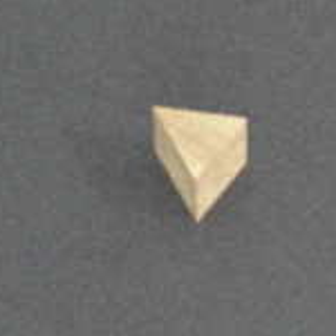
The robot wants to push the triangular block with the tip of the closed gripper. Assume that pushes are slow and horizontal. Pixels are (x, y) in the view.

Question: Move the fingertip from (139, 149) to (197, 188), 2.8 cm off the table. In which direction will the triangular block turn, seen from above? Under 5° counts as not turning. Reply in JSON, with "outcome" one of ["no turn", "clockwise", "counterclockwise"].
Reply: {"outcome": "counterclockwise"}
